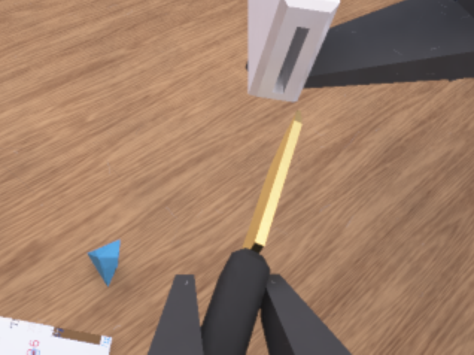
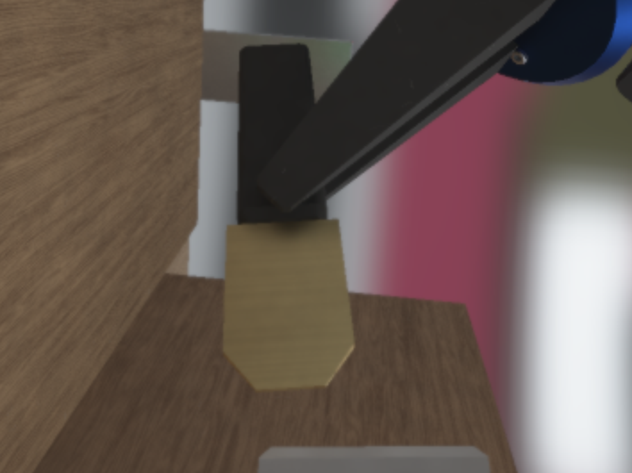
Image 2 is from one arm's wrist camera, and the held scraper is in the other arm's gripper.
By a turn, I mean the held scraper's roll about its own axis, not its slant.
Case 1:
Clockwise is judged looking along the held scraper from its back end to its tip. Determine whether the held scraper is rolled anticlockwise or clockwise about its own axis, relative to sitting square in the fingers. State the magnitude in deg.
8° clockwise
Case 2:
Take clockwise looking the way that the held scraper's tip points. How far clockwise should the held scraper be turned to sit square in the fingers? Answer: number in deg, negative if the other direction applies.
-8
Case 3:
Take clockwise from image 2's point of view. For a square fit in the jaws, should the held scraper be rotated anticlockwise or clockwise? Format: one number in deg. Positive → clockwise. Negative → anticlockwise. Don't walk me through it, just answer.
8
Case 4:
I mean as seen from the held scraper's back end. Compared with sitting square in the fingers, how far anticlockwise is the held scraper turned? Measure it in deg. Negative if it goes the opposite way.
-8
